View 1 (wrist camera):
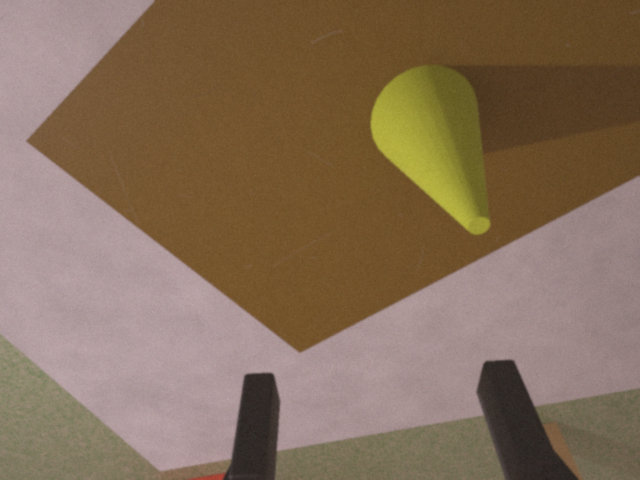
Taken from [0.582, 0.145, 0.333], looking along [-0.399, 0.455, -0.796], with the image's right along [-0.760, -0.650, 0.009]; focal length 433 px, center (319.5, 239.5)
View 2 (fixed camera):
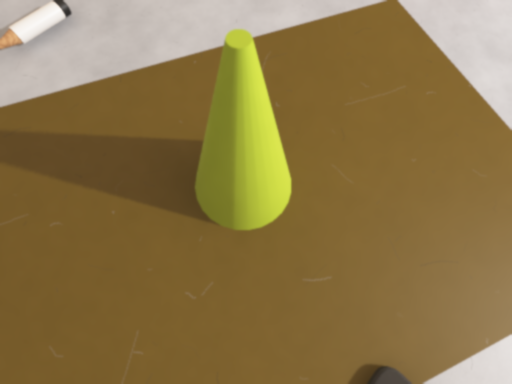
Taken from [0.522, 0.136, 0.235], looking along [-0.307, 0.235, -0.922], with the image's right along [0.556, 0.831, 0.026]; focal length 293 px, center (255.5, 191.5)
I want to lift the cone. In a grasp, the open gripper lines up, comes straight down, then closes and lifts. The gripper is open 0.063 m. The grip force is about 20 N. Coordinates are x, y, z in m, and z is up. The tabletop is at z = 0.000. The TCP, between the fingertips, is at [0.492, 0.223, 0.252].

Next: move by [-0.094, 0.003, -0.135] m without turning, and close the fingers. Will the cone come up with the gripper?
No

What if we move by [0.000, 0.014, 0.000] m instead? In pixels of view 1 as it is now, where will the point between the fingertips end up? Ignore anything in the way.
[346, 402]

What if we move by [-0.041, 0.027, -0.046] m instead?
[386, 356]

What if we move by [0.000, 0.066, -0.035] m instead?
[264, 381]

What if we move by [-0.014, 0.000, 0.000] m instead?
[407, 398]

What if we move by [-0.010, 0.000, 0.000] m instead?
[400, 394]

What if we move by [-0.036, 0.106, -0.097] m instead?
[281, 348]

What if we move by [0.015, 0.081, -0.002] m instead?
[201, 458]
